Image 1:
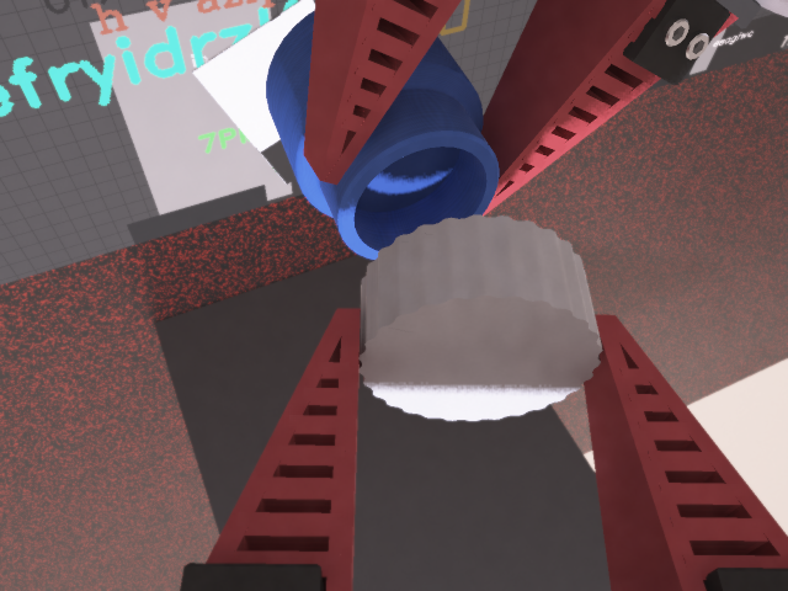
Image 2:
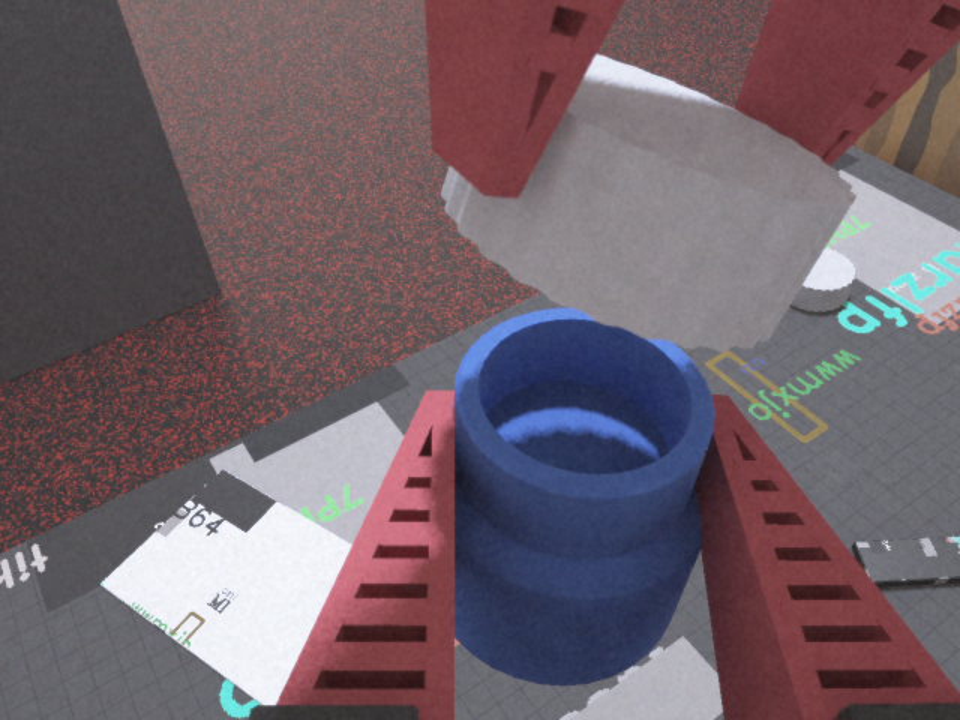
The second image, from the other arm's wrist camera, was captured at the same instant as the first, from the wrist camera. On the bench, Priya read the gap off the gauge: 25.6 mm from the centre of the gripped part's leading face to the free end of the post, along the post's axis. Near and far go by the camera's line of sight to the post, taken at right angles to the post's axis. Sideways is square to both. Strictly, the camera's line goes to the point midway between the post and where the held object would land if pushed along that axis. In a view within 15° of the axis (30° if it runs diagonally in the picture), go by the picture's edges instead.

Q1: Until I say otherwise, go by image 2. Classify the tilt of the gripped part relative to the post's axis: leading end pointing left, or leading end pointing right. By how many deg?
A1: 13.3 deg left
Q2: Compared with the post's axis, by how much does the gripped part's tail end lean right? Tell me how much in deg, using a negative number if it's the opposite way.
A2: 13.3
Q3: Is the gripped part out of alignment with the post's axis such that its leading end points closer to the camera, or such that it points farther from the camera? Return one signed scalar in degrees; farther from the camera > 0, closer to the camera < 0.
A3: -15.0
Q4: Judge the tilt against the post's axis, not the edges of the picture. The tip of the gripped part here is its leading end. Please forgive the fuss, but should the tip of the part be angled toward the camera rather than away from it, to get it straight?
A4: No
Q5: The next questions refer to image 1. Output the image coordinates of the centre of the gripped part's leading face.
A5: (471, 291)
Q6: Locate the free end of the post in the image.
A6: (421, 204)
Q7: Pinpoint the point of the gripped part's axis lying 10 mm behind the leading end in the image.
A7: (475, 334)
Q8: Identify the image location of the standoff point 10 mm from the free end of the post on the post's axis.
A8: (439, 236)
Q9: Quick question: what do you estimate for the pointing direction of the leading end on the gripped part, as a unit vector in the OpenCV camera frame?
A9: [0.00, -0.80, 0.60]
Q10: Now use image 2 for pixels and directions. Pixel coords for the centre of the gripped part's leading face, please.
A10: (610, 246)
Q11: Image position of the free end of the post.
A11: (584, 389)
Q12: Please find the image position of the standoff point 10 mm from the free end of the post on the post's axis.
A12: (594, 338)
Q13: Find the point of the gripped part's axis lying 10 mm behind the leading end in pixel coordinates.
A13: (644, 171)
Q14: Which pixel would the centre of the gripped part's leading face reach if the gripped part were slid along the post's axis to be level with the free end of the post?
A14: (582, 390)
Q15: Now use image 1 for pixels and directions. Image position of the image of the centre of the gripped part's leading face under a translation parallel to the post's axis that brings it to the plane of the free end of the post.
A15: (423, 203)
